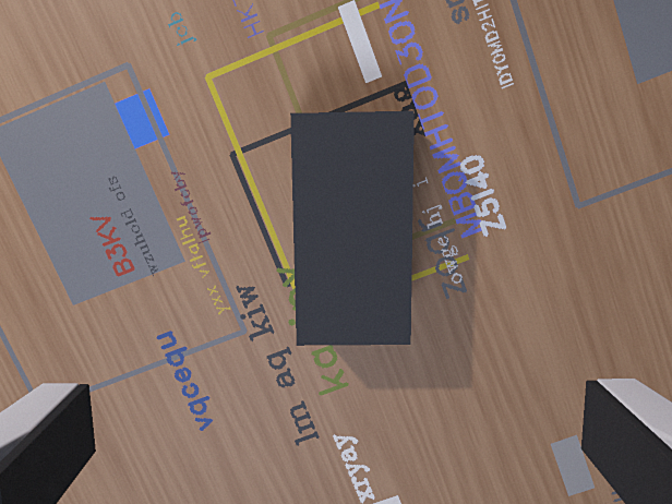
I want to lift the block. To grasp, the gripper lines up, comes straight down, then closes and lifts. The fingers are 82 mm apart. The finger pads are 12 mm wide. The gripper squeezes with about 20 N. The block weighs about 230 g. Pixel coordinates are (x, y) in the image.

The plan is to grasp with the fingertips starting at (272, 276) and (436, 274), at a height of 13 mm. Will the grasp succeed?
Yes
